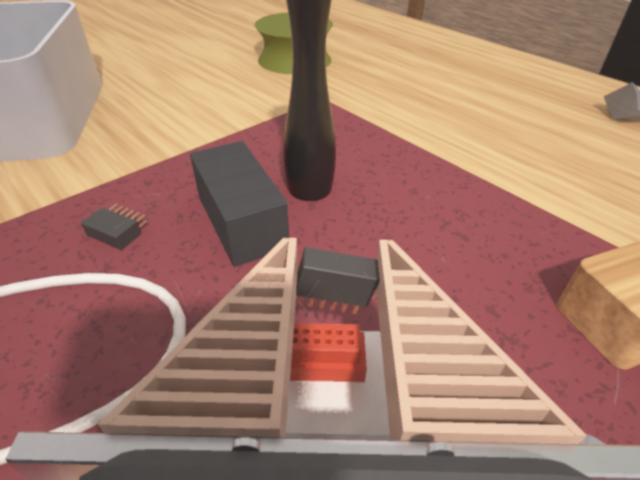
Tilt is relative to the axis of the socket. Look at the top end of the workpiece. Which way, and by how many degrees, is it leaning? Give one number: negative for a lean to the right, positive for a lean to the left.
-12°

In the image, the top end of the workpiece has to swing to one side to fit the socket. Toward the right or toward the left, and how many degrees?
Toward the left, 12°

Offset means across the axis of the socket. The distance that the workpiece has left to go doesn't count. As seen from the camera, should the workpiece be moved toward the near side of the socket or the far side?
near

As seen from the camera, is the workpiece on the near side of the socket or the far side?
far

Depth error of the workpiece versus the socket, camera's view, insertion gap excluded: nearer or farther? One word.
farther

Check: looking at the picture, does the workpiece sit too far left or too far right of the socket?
Too far right

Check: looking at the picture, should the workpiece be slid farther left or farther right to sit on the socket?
Farther left
